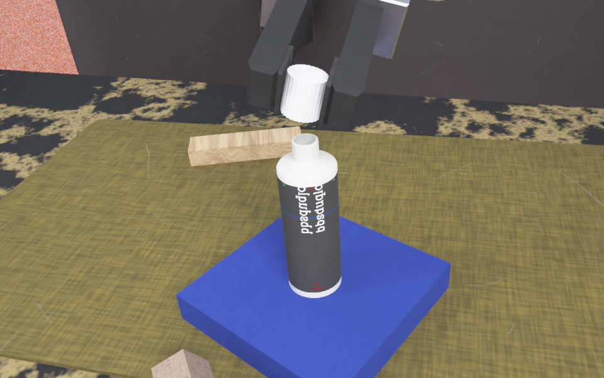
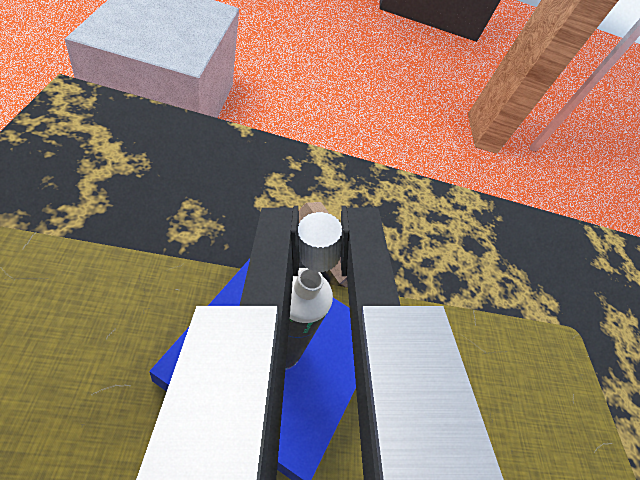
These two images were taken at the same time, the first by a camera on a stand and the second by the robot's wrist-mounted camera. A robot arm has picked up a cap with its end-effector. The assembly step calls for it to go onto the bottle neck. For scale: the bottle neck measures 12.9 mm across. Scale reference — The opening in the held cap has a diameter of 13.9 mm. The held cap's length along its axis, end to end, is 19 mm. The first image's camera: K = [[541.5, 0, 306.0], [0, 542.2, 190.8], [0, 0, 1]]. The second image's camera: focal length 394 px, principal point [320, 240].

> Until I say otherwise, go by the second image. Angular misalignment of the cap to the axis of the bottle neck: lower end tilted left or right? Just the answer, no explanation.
right

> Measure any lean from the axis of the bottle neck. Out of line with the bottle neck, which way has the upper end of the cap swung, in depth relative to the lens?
Toward the lens

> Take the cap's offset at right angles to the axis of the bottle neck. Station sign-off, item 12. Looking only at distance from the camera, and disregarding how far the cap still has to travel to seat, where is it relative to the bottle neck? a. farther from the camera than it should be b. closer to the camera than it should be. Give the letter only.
a

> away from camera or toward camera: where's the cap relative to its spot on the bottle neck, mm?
away from camera, 3 mm
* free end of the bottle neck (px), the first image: [304, 139]
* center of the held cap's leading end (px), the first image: [300, 112]
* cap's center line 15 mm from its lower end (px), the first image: [306, 81]
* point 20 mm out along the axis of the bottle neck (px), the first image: [301, 100]
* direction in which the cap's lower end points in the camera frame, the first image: [-0.19, 0.79, 0.58]
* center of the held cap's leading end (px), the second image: [319, 254]
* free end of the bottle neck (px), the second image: [310, 278]
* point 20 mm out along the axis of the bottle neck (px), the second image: [321, 255]
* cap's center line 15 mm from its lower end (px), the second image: [319, 234]
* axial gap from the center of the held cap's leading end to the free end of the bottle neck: 16 mm
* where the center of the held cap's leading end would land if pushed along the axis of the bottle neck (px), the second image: [311, 272]
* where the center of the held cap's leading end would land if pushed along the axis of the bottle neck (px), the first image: [302, 143]
